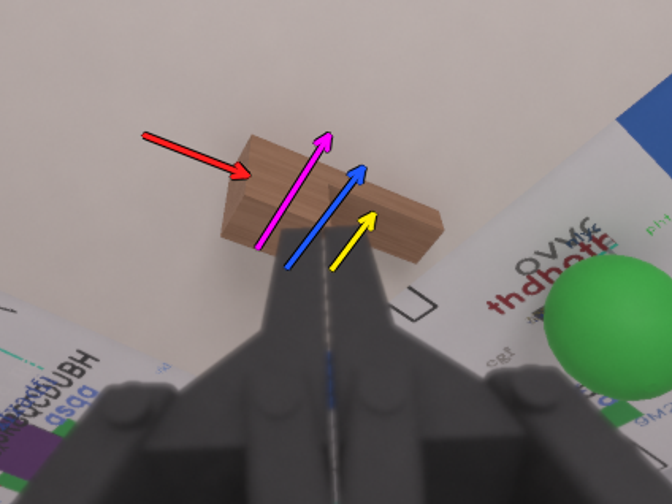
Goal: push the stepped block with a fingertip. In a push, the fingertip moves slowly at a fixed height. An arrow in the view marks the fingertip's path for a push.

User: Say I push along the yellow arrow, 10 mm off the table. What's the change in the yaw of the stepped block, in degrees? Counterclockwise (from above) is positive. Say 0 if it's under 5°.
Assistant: 30
